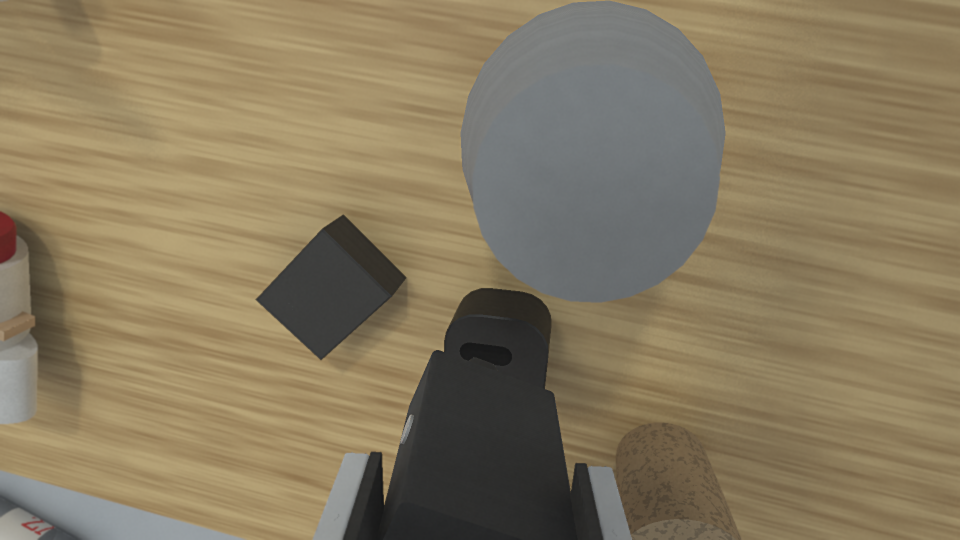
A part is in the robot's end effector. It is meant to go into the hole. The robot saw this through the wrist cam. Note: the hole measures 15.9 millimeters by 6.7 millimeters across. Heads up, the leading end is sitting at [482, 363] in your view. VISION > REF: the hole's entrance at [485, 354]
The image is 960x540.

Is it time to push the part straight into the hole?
Not yet. Tilt the part's back end 8 degrees to the left and 2 degrees further from the camera, pivoting on its leading end. Twist it 20 degrees anticlockwise, as seen from its back end. Move the part 4.5 mm further from the camera. Then guide it straight in.
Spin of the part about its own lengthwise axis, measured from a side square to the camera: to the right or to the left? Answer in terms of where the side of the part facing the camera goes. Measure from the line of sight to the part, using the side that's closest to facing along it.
right
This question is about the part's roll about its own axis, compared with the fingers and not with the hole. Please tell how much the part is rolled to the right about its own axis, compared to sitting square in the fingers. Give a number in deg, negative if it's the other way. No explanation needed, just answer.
+20
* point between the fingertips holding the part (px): [476, 494]
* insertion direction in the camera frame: [0.17, -0.37, 0.91]
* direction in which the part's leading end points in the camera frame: [0.03, -0.38, 0.92]
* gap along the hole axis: 12.0 mm
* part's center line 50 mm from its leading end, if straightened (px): [437, 507]
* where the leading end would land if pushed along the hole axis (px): [489, 341]
